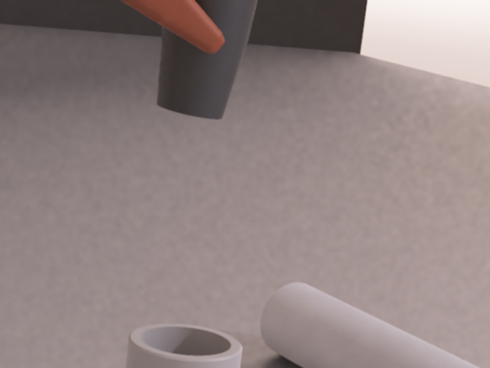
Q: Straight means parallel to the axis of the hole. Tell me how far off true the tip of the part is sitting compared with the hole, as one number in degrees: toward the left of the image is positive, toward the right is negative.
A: 5°
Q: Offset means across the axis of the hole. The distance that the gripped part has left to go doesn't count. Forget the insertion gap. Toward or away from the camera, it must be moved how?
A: Toward the camera
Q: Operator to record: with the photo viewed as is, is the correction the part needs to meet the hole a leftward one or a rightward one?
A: Rightward
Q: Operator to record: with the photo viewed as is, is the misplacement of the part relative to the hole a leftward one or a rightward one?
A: Leftward
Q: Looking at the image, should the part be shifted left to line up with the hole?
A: No
